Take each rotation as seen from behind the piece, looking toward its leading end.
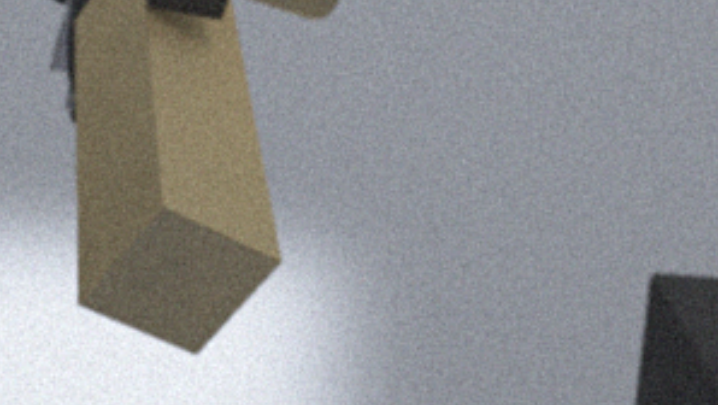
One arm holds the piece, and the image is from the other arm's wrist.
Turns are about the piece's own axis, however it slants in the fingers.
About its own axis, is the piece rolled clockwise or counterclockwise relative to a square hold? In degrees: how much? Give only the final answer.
20 degrees counterclockwise
